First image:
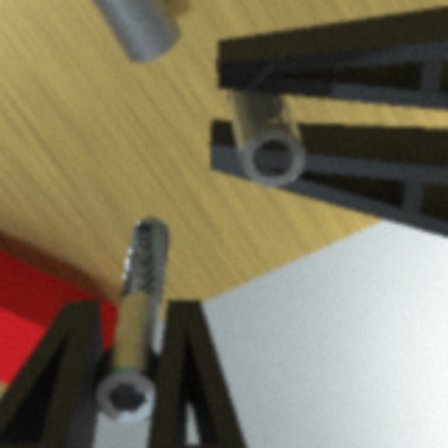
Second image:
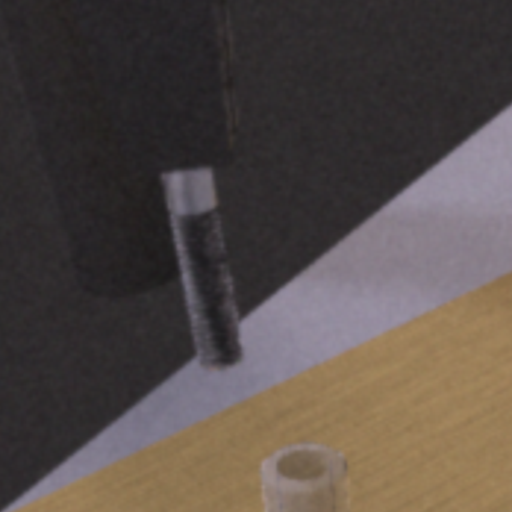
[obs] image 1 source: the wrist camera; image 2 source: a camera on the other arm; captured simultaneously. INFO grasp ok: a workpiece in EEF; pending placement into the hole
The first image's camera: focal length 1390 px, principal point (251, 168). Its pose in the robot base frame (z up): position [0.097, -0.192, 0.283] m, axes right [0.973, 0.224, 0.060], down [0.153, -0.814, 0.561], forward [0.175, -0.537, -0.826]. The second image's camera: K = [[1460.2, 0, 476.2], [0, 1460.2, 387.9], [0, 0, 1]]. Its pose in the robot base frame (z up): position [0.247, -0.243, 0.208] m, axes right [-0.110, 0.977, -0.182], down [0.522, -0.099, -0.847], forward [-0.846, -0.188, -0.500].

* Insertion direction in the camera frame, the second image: [0.01, 0.85, 0.52]
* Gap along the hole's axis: 3.0 mm

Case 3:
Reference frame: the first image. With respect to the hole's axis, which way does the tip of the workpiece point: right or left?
Right

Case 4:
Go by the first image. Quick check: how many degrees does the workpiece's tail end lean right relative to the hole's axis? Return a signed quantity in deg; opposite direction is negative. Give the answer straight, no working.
-7
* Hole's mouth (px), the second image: (303, 464)
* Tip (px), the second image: (222, 361)
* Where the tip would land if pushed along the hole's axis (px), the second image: (225, 385)

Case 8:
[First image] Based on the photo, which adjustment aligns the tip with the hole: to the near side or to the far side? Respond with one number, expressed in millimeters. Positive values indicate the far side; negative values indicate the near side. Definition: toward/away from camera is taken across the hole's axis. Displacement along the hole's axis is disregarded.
-6.1

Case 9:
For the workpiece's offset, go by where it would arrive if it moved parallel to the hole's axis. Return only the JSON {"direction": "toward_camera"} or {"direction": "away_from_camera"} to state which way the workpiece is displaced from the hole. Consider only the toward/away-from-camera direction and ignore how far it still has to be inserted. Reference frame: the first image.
{"direction": "away_from_camera"}
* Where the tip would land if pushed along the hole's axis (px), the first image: (150, 222)

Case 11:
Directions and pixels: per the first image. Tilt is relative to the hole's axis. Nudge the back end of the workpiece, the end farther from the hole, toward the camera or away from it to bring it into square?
Toward the camera

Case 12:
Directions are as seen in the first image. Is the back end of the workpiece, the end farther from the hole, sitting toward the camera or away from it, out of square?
Away from it
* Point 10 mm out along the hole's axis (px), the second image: (295, 378)

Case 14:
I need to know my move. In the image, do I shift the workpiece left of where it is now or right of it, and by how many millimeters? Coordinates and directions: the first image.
Right of it, 17.2 mm
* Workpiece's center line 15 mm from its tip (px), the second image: (197, 229)
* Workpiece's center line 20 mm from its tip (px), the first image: (138, 321)
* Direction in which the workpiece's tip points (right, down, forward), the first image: [0.01, -0.48, 0.88]
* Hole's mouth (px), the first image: (273, 159)
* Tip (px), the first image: (151, 232)

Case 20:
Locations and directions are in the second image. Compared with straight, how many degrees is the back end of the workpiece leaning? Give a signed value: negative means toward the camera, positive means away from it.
+7°

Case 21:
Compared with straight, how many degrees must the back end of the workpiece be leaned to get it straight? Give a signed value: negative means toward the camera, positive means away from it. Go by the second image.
-7°

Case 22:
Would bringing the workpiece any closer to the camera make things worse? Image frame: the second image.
No

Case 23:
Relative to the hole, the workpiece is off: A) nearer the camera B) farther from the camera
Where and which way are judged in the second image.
B
